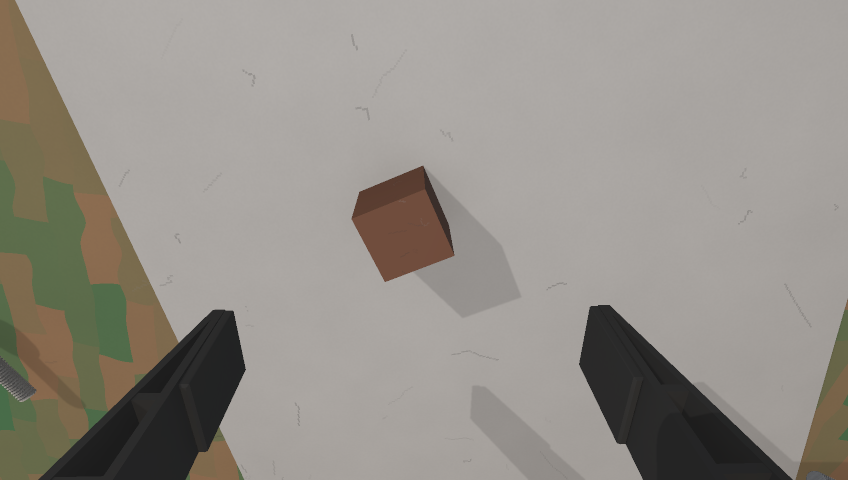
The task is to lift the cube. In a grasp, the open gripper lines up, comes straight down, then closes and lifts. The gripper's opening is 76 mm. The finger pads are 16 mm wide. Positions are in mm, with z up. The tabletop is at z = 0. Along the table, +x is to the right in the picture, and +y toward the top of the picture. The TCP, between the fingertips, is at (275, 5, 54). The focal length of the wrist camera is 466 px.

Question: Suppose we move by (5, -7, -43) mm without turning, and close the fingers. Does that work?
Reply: No.

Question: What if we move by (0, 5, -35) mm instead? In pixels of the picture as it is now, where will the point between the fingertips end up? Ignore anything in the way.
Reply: (412, 245)

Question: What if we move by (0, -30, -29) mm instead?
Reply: (414, 357)

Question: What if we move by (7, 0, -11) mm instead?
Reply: (441, 308)
